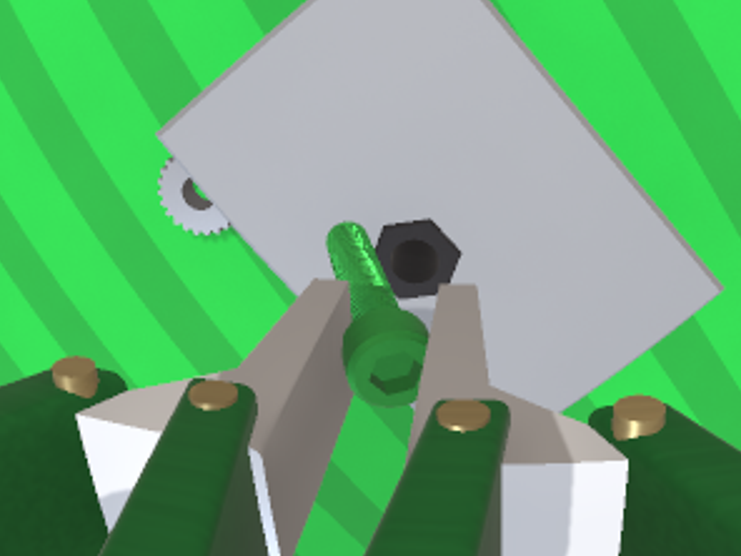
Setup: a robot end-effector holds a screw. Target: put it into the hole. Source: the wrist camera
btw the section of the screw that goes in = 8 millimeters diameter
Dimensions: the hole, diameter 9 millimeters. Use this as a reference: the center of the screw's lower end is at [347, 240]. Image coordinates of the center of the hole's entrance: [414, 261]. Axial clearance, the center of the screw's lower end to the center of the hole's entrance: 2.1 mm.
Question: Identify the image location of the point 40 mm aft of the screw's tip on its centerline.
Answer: [390, 360]

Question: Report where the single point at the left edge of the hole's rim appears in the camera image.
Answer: [390, 256]

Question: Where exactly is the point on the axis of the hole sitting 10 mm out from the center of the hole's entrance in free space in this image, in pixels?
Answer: [412, 285]

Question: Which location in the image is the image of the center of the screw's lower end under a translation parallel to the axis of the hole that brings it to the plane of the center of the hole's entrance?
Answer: [348, 236]

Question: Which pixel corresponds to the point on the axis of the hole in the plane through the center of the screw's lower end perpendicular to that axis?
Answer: [414, 266]

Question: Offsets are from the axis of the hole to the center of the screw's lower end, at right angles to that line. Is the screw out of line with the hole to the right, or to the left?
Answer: left

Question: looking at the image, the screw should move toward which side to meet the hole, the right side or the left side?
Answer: the right side

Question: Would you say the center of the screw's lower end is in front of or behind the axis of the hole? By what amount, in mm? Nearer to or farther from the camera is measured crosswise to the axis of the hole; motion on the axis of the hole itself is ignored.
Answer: in front, 2.2 mm

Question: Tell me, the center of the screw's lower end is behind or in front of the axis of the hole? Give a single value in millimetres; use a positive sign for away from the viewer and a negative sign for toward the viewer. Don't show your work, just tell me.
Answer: -2.2

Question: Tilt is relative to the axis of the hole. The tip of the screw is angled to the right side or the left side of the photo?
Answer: It is angled to the left side.

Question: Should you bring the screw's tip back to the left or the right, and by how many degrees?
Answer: The right, 15.3°
